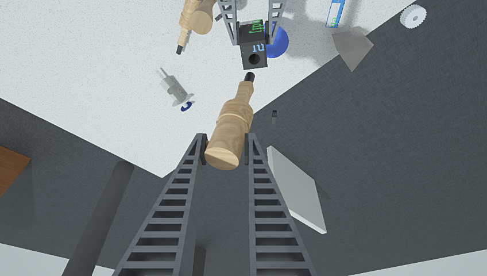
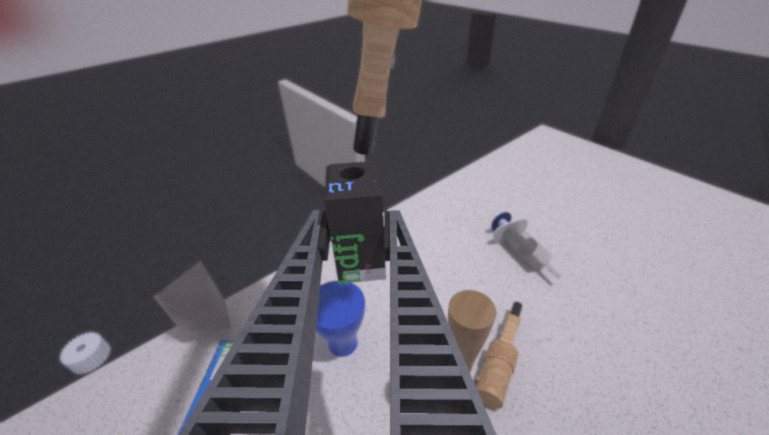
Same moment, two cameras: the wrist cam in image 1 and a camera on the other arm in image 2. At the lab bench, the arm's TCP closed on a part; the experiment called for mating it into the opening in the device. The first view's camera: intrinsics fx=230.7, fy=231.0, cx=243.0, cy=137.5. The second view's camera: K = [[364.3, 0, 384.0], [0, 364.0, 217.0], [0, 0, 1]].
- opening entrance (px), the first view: [254, 59]
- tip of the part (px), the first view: [250, 75]
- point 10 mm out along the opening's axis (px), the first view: [254, 66]
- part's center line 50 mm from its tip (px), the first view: [236, 115]
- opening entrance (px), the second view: [351, 172]
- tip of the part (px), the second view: [362, 150]
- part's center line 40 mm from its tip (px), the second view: [379, 38]
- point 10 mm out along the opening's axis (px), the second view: [349, 147]
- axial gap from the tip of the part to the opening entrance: 1.8 mm
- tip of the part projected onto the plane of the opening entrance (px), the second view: [363, 154]
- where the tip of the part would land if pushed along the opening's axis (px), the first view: [250, 74]
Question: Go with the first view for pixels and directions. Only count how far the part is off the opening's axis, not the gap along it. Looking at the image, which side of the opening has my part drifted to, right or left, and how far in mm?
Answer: Left, 3.7 mm
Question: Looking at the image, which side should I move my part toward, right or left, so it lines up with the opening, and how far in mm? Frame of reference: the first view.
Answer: Right, 3.7 mm
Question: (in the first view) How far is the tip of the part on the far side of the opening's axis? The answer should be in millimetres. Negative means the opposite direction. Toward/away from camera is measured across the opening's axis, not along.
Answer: +12.8
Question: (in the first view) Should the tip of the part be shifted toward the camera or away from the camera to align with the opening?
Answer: toward
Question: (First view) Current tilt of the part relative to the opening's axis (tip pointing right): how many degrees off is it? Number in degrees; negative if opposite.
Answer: +12
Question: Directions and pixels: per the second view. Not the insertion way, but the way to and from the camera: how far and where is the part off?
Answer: 12.4 mm too far from the camera
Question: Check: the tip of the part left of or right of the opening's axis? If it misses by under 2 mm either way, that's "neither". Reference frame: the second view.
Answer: right
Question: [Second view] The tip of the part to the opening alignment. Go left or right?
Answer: left
